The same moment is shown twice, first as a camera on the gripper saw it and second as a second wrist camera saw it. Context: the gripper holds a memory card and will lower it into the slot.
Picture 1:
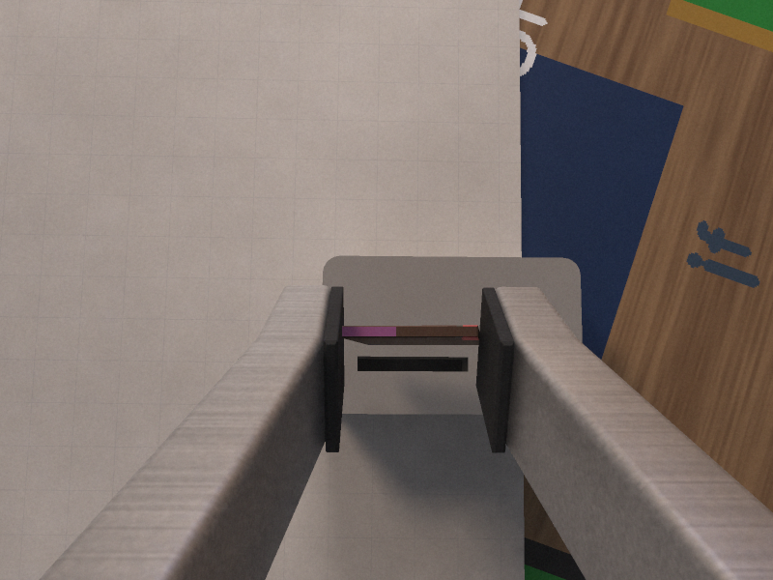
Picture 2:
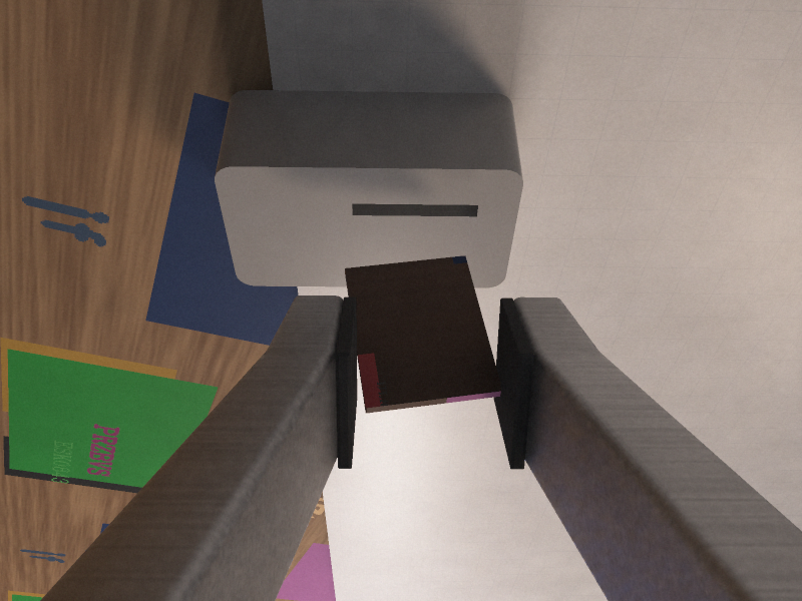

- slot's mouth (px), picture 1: [412, 364]
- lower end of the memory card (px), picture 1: [424, 340]
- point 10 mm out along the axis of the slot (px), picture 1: [415, 362]
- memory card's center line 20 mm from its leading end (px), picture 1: [415, 335]
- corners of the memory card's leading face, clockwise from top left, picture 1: [369, 335], [480, 335], [480, 345], [368, 345]
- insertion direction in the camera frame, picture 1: [-0.02, 0.13, 0.99]
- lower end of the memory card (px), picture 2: [405, 264]
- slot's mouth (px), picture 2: [415, 210]
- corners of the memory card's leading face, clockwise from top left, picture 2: [344, 267], [465, 254], [464, 261], [345, 274]
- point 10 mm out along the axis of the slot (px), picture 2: [415, 247]
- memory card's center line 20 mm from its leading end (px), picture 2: [422, 346]
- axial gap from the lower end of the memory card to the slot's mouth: 10 mm
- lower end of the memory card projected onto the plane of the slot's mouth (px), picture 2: [405, 226]
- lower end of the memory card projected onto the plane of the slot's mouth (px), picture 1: [421, 343]
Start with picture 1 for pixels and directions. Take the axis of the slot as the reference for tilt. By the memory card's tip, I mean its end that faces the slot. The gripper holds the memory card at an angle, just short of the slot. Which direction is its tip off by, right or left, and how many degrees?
Right, 9 degrees
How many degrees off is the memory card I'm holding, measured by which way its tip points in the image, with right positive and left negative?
9°
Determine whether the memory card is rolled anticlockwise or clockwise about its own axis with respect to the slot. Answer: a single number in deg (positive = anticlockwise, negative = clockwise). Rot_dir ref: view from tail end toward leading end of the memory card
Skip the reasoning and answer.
0
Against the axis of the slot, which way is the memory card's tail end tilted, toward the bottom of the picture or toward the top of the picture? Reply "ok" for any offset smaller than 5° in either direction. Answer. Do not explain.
ok
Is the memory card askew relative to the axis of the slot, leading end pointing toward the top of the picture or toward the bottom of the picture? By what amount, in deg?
up, 1°
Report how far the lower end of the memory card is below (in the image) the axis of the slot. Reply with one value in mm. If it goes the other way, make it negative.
-5
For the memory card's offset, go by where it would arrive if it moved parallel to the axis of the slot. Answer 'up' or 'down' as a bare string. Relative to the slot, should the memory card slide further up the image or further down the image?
down
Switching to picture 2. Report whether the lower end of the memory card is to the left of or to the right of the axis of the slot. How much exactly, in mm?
left, 2 mm
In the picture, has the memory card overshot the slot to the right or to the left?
It has overshot to the left.
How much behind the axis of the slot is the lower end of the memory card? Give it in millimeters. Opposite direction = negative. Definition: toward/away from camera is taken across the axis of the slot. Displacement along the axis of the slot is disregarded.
+5
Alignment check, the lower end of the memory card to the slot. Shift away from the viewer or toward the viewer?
toward
